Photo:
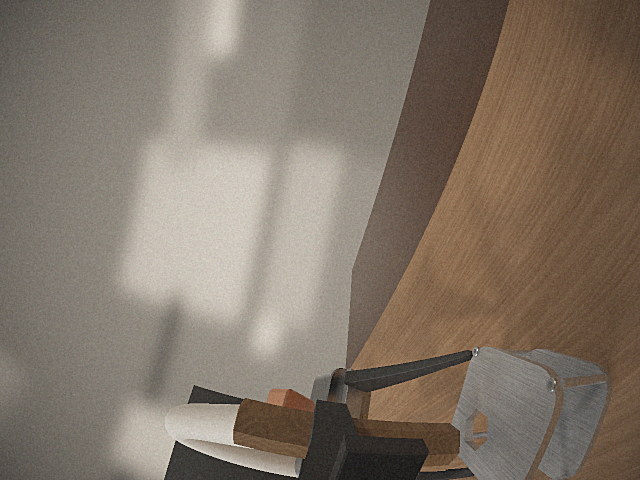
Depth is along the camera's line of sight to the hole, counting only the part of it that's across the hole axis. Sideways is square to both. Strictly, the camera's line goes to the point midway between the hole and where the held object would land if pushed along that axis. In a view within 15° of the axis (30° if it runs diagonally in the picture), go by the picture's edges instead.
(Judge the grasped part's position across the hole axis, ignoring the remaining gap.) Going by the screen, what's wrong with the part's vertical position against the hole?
It's low

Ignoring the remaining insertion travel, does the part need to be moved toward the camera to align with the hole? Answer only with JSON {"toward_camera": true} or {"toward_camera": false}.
{"toward_camera": true}

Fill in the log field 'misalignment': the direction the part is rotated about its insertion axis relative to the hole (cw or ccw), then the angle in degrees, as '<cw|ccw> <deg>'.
ccw 6

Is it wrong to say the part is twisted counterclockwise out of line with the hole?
No

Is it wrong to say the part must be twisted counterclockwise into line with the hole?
Yes
